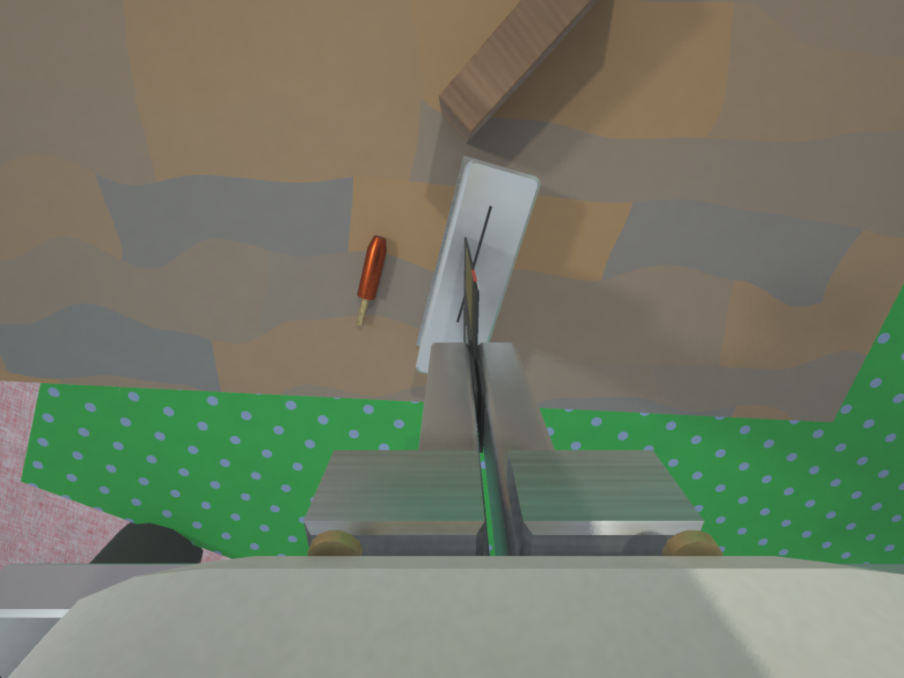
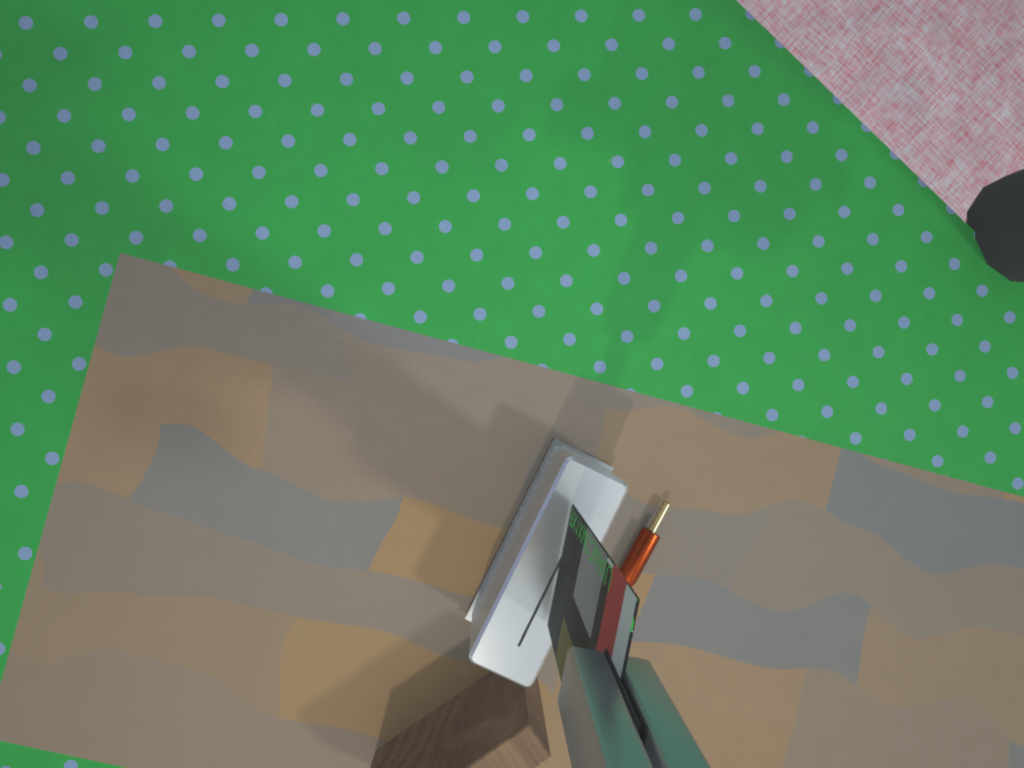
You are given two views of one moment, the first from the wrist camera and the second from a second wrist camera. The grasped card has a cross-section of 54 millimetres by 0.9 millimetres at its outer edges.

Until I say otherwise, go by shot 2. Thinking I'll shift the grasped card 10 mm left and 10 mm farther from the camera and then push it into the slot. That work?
No. Twist the grasped card 15° clockwise, as seen from its back end. Then make that move, and slide it straight in.
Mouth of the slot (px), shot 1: [473, 267]
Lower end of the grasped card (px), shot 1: [464, 297]
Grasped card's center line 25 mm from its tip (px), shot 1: [466, 314]
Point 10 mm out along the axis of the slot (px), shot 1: [474, 272]
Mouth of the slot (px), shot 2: [545, 590]
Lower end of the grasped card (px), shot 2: [560, 564]
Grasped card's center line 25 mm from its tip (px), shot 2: [571, 591]
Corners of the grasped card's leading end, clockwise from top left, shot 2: [571, 507], [573, 507], [549, 621], [547, 621]
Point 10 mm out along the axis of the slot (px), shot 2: [548, 601]
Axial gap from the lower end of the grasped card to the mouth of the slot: 2 mm
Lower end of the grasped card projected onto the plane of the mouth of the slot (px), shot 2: [559, 562]
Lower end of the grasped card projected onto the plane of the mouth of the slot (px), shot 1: [464, 295]
